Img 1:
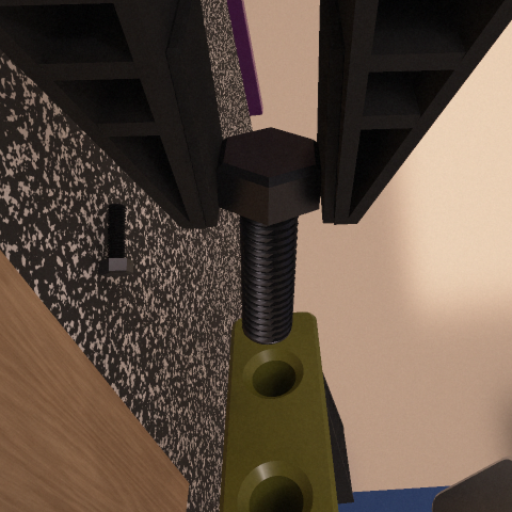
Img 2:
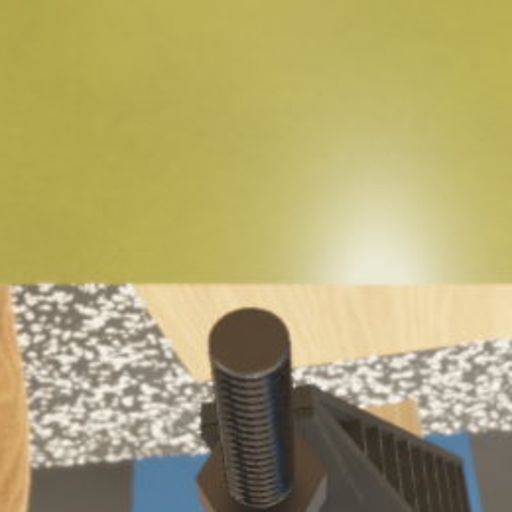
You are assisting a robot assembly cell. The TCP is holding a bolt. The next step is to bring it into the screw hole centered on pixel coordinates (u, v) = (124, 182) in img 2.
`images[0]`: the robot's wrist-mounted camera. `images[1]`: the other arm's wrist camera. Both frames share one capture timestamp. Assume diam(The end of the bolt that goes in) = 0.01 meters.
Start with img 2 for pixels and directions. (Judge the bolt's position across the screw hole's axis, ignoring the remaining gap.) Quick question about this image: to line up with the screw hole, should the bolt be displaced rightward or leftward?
It should be displaced leftward.
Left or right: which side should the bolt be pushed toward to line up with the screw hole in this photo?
left
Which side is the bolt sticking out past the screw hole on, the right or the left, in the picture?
right
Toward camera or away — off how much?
3 mm toward the camera.
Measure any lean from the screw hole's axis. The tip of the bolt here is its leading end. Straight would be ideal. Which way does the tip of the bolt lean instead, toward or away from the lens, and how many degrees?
Away from the lens, 7°
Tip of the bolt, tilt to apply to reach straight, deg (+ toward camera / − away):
7°
